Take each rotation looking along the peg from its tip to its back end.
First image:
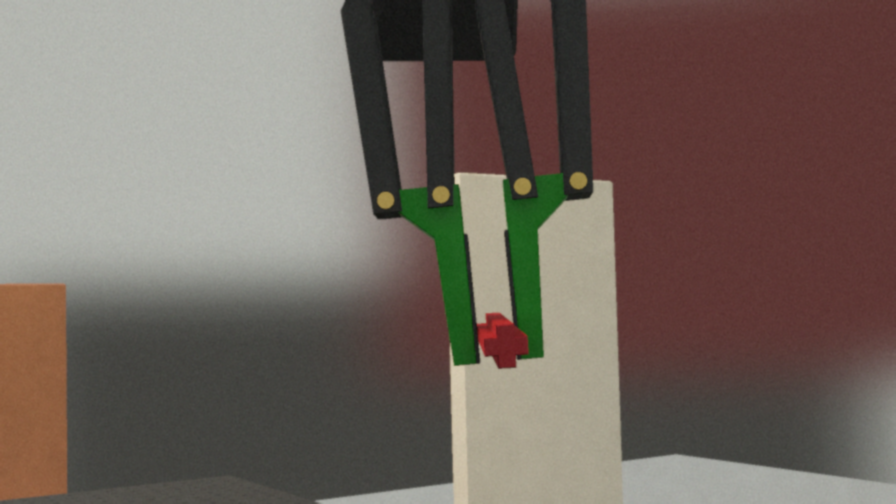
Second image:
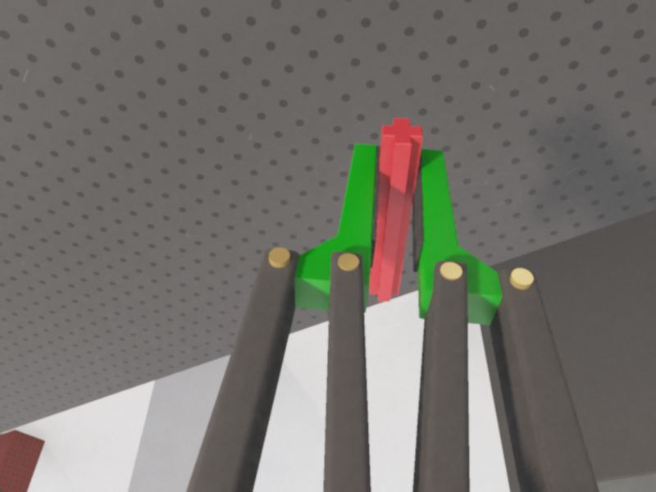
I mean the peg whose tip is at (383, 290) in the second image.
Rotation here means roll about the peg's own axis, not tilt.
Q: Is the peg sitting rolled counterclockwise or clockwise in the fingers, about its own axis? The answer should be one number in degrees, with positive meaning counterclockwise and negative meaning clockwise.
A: -2
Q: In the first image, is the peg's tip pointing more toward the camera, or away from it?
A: toward
